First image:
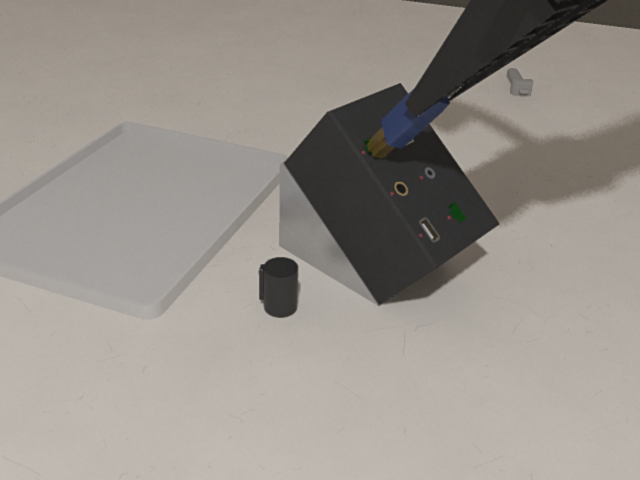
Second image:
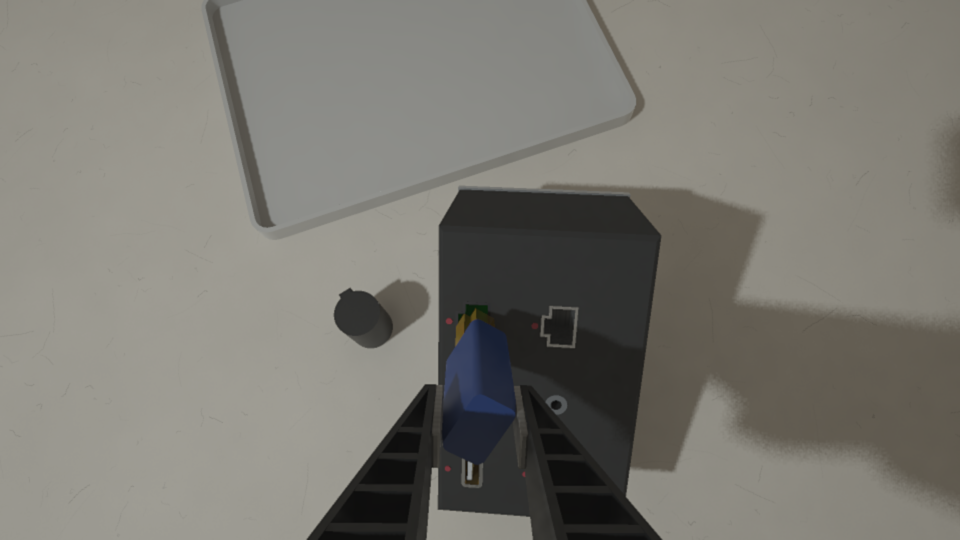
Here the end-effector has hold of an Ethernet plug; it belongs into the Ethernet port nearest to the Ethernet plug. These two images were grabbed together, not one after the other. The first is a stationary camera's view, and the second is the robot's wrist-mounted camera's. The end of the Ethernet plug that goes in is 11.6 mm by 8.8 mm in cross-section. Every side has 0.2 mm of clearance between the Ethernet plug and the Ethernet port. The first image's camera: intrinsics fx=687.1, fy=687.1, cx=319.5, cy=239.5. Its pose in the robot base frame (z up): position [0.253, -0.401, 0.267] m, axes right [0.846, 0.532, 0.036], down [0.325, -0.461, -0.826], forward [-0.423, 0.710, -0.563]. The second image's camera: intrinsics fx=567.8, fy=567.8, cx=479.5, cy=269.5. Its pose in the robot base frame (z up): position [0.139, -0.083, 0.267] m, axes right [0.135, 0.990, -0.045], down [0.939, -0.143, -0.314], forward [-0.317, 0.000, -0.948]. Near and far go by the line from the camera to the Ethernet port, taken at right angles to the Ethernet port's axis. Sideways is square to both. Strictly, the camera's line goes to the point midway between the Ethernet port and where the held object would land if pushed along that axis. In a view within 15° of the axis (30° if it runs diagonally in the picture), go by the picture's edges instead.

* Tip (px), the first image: (375, 149)
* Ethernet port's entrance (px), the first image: (373, 148)
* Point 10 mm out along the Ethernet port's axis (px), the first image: (382, 138)
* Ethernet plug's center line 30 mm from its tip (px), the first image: (408, 118)
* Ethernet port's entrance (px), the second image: (476, 322)
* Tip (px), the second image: (475, 327)
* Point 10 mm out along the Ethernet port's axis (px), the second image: (473, 336)
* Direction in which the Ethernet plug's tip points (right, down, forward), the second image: [-0.02, -0.32, 0.95]
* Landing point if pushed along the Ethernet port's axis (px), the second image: (475, 326)
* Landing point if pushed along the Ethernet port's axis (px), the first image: (374, 150)
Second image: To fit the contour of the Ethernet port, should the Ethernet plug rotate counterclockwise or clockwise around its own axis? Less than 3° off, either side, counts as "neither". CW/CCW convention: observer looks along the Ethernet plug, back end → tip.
Counterclockwise
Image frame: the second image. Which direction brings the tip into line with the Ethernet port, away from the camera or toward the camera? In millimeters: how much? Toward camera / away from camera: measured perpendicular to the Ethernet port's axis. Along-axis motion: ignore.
Toward, 2 mm
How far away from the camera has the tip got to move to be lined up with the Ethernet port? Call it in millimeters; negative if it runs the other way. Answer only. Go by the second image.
-2
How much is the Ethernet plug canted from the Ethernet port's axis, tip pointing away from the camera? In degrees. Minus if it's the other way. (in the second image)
+1
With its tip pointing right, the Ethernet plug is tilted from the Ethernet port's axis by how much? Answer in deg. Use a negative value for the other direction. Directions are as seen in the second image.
-5
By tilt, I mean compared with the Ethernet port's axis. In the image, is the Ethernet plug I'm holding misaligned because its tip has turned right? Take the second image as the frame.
No
